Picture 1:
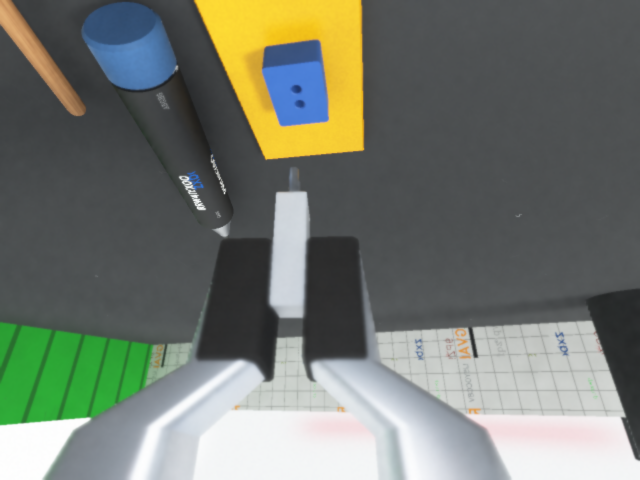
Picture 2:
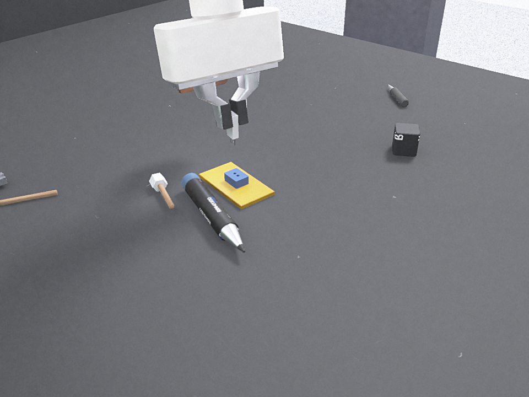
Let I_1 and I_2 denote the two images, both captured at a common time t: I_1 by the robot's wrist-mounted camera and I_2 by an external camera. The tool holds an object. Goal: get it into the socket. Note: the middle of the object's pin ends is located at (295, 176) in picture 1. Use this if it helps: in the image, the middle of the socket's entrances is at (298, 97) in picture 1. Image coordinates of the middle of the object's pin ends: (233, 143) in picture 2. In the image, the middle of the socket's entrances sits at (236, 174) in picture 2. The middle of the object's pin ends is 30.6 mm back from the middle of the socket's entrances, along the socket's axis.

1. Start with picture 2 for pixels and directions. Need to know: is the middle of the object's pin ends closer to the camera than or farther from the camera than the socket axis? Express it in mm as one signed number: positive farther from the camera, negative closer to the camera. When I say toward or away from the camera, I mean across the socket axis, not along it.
4.7
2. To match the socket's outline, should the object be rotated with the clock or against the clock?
against
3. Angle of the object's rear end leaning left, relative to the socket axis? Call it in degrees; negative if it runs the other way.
-0.2
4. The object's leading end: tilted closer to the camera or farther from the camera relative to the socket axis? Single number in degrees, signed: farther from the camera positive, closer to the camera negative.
0.2
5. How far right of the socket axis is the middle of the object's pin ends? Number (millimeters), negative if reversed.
-1.9
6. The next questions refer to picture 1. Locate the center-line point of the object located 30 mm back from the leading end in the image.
(291, 308)
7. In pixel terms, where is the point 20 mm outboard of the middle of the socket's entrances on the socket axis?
(296, 154)
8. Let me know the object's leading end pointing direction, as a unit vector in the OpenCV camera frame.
[-0.01, -0.91, 0.41]
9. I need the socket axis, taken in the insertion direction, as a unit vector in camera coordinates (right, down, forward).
[0.00, -0.91, 0.42]
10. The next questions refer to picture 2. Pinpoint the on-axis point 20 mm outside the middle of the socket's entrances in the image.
(235, 156)
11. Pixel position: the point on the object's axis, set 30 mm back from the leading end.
(231, 114)
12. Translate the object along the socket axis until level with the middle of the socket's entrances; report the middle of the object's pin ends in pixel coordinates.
(234, 171)
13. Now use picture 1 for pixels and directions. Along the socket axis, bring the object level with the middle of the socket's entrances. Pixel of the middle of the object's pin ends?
(298, 82)
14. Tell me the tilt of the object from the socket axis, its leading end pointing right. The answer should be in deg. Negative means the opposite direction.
-0.1
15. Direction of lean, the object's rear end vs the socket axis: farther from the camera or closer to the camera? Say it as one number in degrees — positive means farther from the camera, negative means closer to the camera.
0.3
